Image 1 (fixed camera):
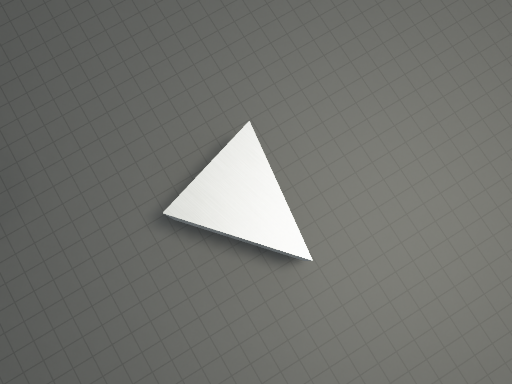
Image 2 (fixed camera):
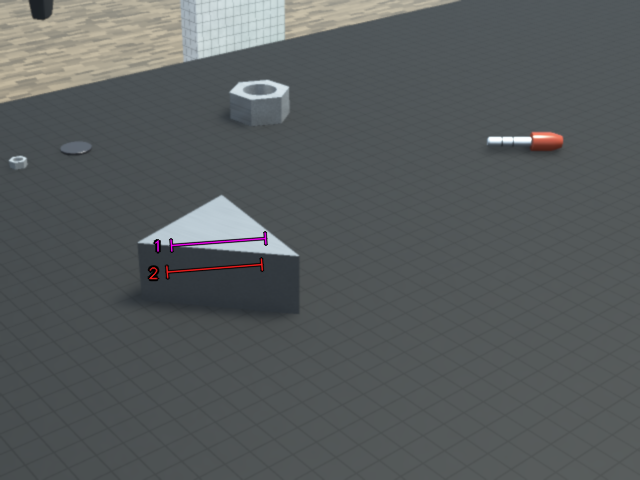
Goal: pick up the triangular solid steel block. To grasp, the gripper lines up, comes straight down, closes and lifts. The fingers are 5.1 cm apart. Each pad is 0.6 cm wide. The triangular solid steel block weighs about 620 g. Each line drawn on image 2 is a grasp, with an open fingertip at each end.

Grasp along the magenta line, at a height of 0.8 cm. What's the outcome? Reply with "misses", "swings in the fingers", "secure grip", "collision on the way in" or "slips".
slips

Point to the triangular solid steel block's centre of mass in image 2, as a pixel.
[220, 258]
